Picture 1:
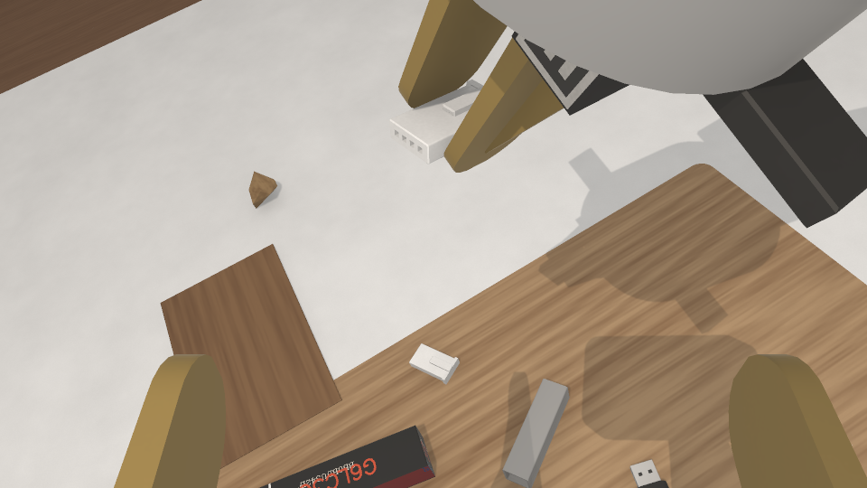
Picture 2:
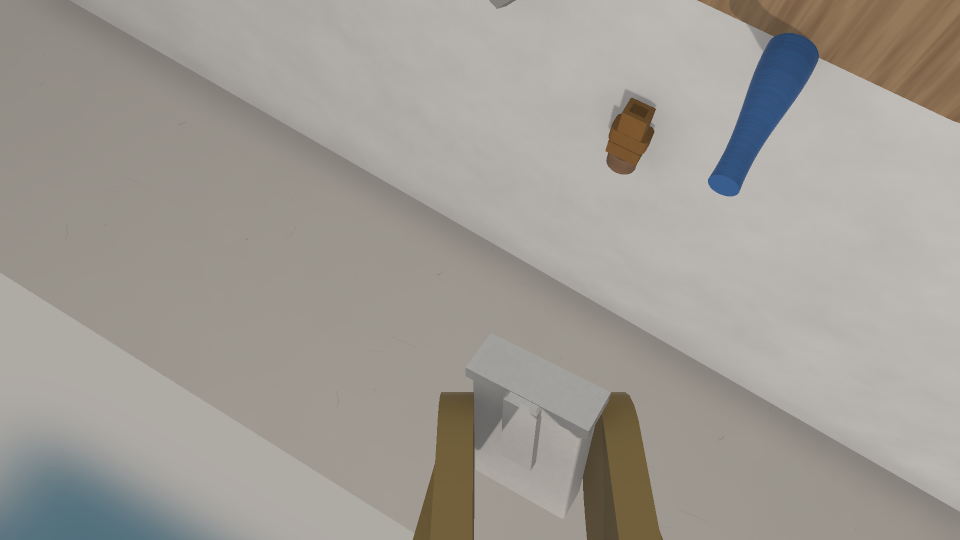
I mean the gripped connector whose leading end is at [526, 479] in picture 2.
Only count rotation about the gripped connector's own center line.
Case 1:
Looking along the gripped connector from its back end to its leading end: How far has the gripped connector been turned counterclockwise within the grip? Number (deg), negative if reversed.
-31
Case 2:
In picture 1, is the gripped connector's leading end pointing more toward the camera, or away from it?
Toward
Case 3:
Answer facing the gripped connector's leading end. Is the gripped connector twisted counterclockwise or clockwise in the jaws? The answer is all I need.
Counterclockwise
